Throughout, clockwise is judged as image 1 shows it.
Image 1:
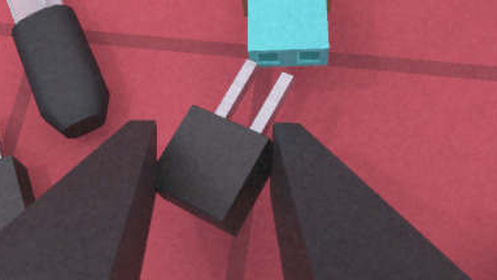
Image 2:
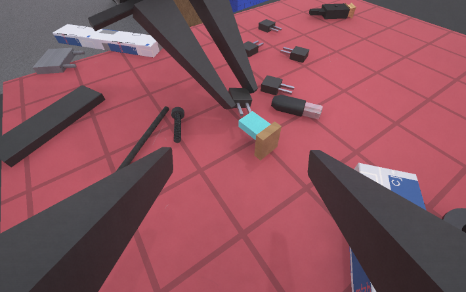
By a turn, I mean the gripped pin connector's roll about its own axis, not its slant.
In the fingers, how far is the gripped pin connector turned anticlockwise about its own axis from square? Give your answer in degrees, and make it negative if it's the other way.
20

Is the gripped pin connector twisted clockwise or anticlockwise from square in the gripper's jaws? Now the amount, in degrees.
20° anticlockwise
